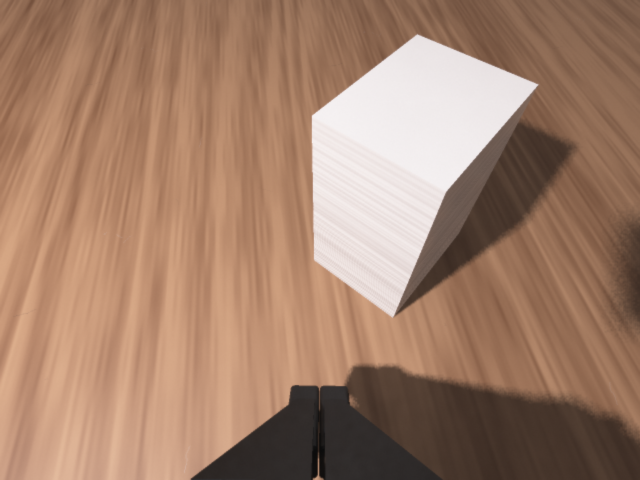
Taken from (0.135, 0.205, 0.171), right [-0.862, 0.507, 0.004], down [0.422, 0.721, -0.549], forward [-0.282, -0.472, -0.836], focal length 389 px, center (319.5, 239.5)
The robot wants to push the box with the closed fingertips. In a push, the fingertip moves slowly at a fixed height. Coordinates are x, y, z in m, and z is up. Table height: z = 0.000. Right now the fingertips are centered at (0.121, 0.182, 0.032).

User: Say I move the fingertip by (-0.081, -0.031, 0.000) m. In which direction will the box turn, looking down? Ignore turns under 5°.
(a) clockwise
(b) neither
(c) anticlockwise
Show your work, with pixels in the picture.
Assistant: The push goes from (319, 398) to (444, 231).
In the picture, it goes mostly up.
The center of mass is at (403, 189). Projected to the push's height, it's at (398, 208).
The push's line passes right of the center of mass.
Pushing up, right of the center of mass, turns it counterclockwise.
Answer: c
